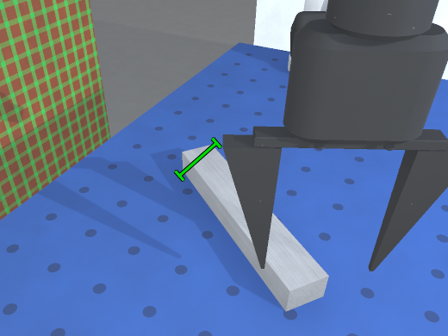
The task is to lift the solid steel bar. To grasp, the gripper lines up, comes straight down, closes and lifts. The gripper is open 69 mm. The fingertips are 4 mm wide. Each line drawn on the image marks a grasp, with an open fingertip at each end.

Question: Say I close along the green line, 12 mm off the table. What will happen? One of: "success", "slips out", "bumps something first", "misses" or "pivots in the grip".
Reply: slips out
